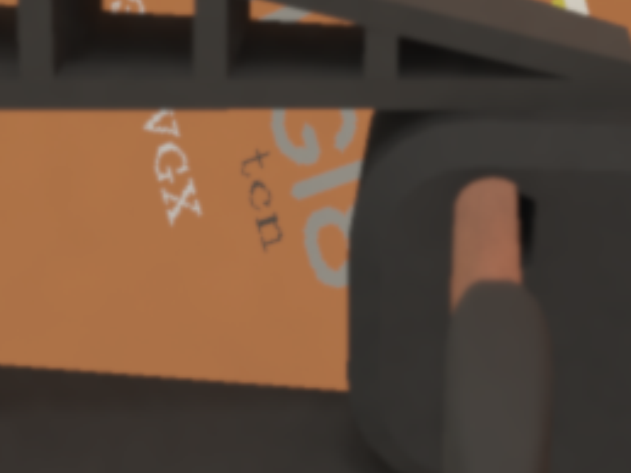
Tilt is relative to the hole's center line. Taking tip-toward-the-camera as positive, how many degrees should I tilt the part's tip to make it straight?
-5 degrees
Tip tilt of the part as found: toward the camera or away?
As found, the tip is tilted 5° toward the camera.
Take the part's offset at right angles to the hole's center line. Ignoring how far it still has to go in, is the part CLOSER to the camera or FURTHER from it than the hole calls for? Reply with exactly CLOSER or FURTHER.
CLOSER
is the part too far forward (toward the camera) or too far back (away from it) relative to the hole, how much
too far forward, 1.8 mm
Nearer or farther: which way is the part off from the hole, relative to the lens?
Nearer
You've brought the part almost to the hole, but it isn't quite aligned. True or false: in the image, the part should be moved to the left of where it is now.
False
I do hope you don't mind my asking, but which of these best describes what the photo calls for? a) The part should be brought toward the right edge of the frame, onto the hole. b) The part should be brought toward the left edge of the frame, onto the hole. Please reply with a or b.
a
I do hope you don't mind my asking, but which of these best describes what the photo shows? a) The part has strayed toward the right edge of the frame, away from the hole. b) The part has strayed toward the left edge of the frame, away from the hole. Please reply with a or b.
b
